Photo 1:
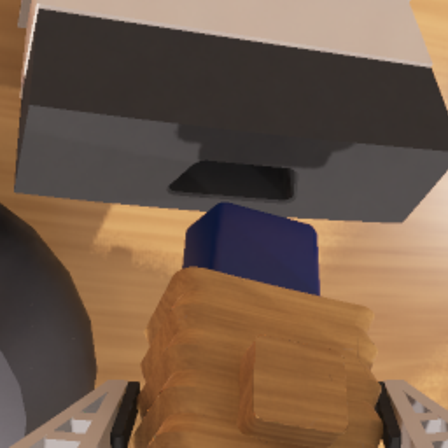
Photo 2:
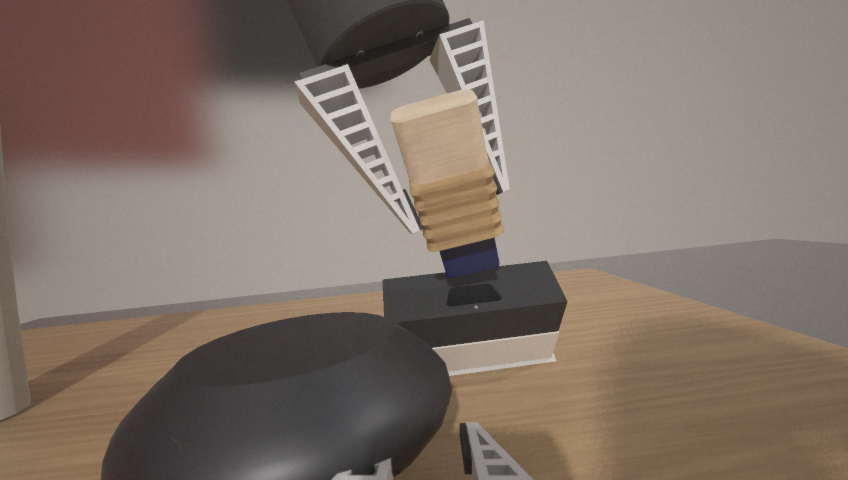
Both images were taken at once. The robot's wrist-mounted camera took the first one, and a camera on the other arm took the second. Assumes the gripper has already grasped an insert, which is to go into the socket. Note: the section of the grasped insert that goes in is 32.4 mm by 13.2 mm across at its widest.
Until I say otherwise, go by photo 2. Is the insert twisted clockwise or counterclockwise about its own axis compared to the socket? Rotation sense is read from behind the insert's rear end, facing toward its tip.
Clockwise

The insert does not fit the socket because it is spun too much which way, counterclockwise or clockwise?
clockwise

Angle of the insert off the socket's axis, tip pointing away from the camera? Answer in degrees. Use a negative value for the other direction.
-5

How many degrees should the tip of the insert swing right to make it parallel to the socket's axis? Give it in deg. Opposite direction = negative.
-13

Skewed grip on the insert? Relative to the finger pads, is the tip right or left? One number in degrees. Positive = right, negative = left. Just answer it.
1

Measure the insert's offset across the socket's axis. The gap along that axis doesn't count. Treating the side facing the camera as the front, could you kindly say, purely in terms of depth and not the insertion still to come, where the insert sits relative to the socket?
Behind it
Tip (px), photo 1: (258, 230)
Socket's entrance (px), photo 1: (239, 182)
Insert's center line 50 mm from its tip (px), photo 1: (255, 419)
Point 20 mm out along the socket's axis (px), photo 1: (249, 251)
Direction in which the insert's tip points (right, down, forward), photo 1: [0.01, -0.56, 0.83]
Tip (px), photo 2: (472, 266)
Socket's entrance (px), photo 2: (472, 293)
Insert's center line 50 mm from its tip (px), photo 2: (454, 195)
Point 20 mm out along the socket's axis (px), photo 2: (473, 271)
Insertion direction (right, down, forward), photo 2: [0.03, 0.76, 0.65]
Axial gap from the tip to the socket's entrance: 17.8 mm
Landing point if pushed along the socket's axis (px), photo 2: (471, 285)
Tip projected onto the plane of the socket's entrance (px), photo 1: (249, 168)

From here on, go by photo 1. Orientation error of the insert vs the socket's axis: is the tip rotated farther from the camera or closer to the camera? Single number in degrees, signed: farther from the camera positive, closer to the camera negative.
12

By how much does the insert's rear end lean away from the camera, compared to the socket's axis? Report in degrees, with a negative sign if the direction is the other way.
-12
